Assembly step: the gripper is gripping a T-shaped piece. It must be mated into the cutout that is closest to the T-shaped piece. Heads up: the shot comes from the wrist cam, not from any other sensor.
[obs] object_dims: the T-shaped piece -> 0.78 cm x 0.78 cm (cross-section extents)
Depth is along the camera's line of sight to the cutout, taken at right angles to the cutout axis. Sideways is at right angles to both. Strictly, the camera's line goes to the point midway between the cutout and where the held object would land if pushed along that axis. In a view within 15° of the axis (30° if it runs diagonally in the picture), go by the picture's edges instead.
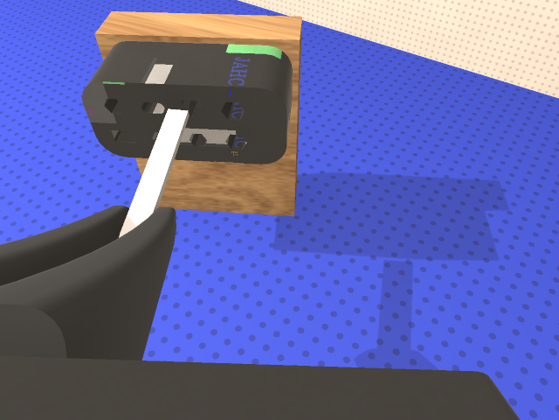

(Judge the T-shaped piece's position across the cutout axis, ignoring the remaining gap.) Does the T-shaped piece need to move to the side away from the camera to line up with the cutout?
No

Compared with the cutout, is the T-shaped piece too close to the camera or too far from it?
Too far

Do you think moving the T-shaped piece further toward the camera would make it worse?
No

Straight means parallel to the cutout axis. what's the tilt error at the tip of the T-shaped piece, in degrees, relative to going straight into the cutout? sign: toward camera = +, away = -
+6°

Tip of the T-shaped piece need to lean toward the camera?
No

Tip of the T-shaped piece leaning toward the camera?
Yes

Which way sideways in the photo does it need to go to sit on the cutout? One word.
right

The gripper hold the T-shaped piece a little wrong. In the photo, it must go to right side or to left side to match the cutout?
Right side
